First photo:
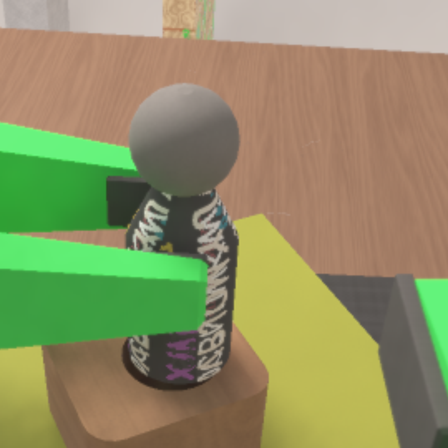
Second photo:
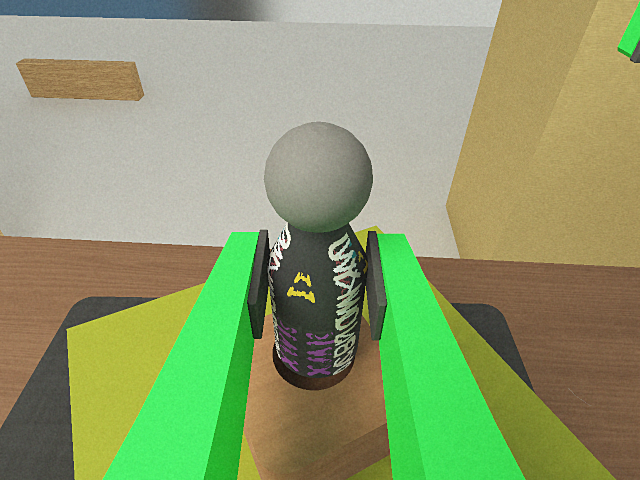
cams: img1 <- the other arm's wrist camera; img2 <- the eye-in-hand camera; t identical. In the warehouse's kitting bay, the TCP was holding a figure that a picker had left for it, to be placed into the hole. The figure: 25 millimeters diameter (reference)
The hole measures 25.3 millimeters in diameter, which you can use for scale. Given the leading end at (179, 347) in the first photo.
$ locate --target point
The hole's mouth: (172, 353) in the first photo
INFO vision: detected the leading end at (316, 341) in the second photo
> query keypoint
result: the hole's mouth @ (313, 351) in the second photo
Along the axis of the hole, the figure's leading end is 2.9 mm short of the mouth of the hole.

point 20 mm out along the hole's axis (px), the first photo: (173, 293)
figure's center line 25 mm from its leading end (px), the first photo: (181, 269)
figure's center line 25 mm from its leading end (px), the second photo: (317, 286)
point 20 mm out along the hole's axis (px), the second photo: (313, 310)
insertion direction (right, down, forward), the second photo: [0.00, 0.74, 0.67]
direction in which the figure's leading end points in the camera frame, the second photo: [0.00, 0.74, 0.67]
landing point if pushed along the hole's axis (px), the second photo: (316, 346)
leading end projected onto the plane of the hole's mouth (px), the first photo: (179, 356)
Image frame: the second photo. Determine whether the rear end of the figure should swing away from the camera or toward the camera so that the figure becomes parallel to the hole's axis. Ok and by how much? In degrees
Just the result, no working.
0.0°
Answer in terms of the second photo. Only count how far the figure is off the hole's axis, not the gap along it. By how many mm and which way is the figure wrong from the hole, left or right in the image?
0.9 mm right
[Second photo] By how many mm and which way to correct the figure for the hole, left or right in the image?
0.9 mm left
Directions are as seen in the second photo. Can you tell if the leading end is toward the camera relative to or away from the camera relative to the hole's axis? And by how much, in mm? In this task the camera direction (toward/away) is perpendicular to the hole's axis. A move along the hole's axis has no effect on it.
away, 1.8 mm
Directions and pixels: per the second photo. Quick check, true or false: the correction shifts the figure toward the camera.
True
